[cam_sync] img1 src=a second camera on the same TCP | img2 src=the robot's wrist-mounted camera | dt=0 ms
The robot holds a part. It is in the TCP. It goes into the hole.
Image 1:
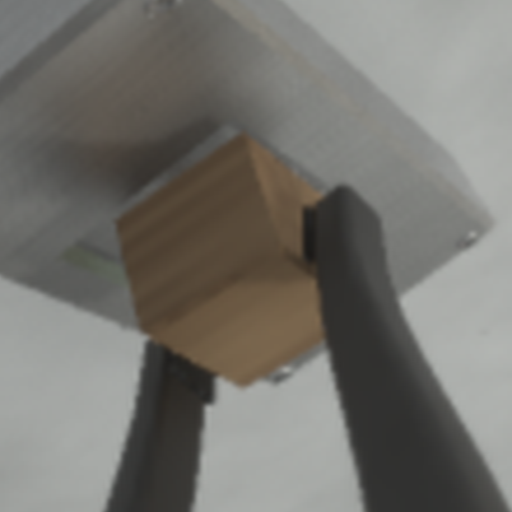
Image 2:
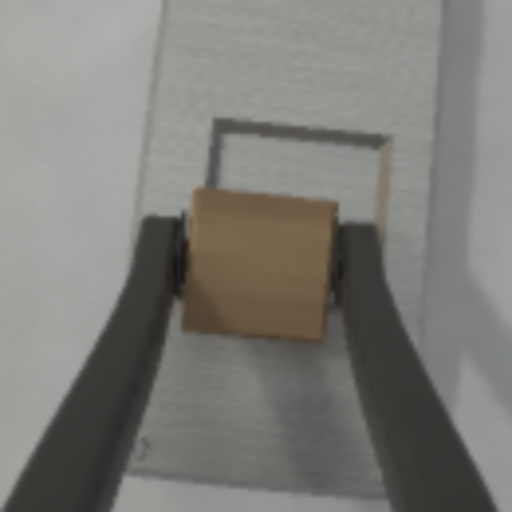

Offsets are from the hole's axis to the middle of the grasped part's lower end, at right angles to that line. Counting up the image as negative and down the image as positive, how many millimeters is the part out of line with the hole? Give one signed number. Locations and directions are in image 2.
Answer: +8.0 mm

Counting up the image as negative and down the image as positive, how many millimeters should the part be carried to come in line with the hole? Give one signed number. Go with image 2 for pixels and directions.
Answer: -8.0 mm

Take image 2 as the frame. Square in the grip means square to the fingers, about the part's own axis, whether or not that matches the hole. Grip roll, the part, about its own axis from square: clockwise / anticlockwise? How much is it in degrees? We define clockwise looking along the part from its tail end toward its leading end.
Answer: Clockwise, 4°

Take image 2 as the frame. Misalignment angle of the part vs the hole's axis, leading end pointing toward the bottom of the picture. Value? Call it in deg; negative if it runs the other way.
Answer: -10

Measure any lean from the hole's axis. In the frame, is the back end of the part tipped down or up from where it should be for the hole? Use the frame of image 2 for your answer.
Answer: down

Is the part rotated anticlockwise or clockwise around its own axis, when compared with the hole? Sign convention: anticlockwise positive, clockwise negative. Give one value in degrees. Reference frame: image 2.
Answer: +1

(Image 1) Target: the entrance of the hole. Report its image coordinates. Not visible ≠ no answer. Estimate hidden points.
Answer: (205, 224)

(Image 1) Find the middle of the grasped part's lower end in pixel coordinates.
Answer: (224, 206)

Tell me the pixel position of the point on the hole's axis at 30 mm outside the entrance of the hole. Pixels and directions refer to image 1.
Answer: (288, 389)

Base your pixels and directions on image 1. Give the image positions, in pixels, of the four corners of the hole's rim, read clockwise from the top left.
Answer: (75, 253), (230, 131), (326, 198), (185, 303)

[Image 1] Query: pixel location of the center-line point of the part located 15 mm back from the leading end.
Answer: (249, 290)

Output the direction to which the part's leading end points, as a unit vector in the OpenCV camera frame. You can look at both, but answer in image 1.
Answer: [-0.28, -0.70, 0.65]

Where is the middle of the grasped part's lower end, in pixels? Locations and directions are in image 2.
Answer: (251, 257)

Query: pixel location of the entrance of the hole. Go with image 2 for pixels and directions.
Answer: (294, 216)

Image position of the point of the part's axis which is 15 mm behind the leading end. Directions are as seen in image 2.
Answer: (257, 264)

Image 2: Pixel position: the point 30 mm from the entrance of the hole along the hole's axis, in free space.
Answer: (302, 188)

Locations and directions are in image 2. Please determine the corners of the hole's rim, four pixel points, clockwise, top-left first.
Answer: (222, 128), (382, 145), (368, 305), (204, 288)

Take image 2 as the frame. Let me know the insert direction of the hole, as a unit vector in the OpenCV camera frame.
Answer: [-0.07, 0.23, 0.97]

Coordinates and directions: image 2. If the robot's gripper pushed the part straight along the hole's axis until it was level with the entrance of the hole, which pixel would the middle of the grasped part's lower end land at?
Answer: (251, 260)

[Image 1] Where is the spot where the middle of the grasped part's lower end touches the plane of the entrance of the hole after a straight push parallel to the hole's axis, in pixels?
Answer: (210, 178)

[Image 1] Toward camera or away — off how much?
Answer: 10.5 mm toward the camera.

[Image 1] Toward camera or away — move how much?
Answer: 10.5 mm away from the camera.
